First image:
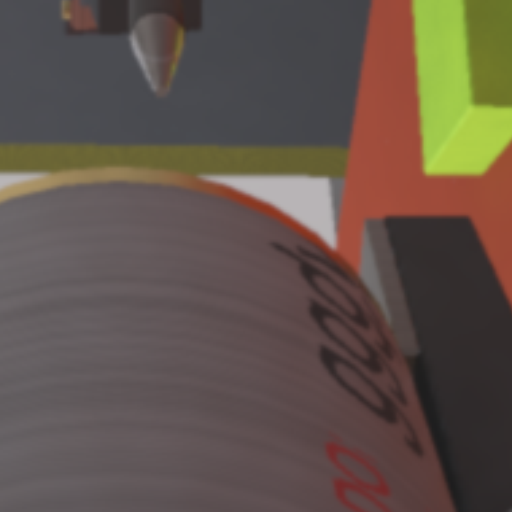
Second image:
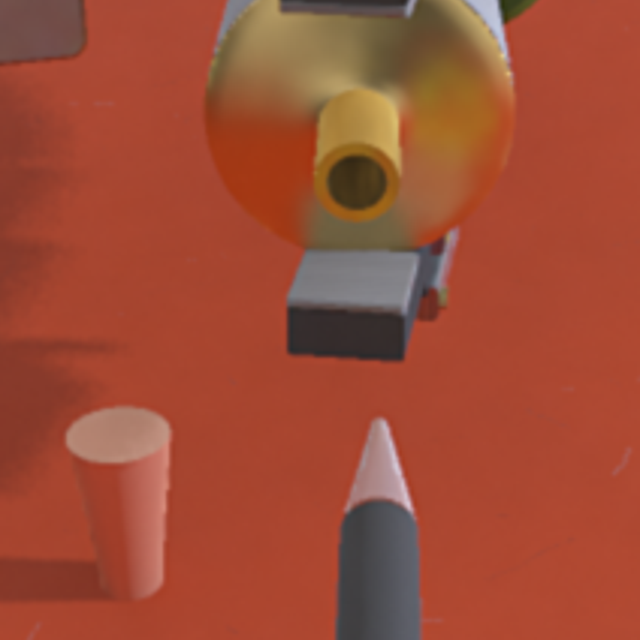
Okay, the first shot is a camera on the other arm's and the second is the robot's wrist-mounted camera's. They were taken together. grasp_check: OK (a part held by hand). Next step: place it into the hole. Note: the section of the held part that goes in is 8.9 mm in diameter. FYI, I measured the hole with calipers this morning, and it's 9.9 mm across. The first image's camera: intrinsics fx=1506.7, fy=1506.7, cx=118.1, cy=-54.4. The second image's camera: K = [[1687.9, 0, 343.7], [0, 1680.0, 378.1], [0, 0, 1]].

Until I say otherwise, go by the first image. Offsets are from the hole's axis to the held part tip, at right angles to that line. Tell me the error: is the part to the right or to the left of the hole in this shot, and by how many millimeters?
To the right, 6 millimeters

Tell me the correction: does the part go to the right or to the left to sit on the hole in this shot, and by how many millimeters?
To the left, 6 millimeters

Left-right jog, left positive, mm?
6 mm

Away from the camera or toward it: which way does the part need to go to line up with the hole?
toward

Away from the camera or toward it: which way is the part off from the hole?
away
